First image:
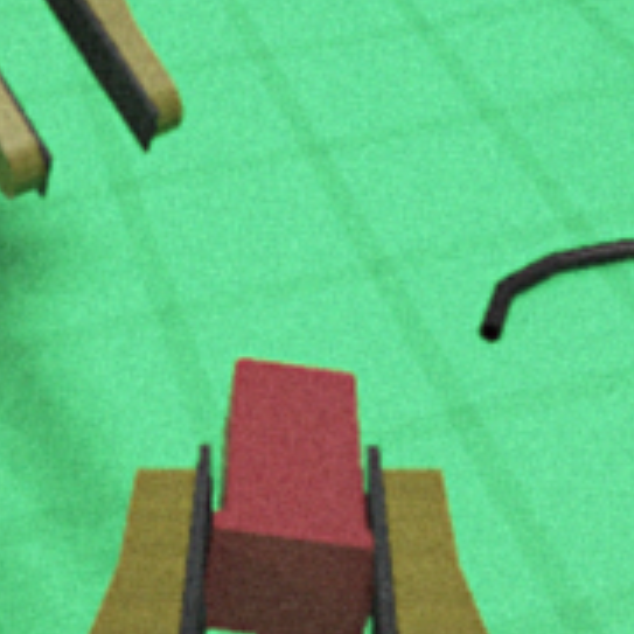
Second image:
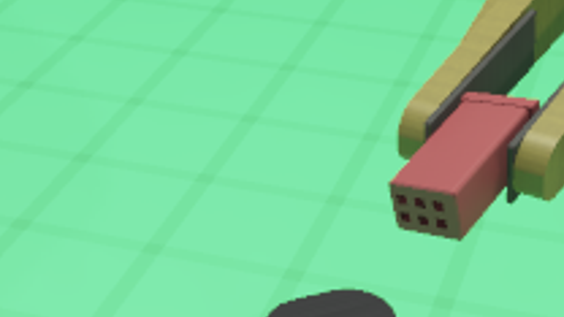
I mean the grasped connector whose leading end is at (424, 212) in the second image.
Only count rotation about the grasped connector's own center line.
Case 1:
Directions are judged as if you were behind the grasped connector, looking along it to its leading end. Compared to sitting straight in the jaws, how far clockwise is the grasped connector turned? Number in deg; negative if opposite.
8.6
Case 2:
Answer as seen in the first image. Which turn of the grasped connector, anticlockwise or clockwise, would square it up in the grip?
anticlockwise
